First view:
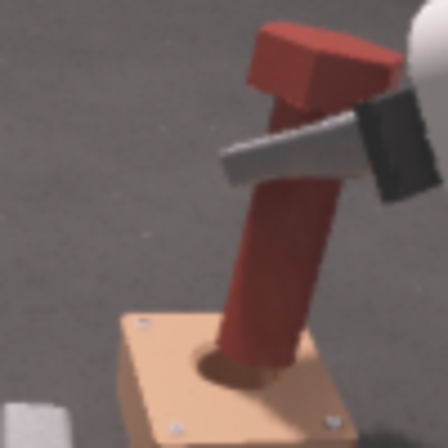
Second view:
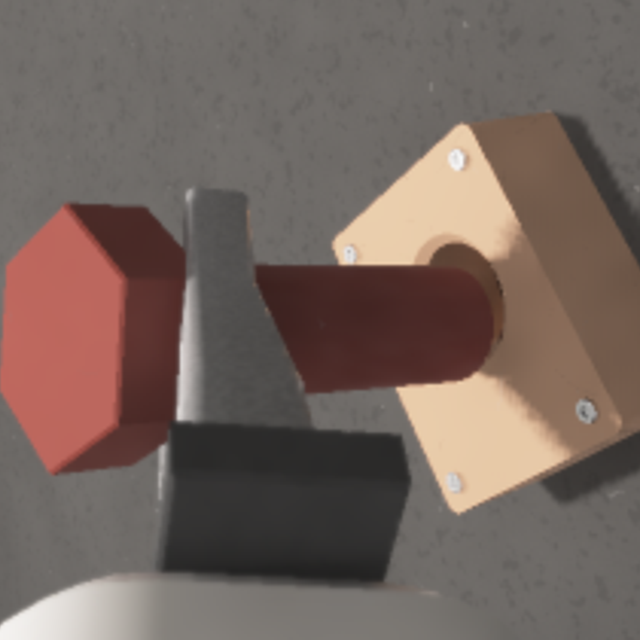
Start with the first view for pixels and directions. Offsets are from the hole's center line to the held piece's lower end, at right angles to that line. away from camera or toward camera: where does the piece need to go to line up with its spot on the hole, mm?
away from camera, 3.8 mm
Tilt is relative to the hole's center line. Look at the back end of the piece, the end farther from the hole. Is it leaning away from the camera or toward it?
Away
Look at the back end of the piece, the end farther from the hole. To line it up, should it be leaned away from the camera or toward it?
Toward it
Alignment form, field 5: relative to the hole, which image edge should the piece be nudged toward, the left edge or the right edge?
Left edge
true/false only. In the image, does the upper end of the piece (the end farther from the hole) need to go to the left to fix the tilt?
true
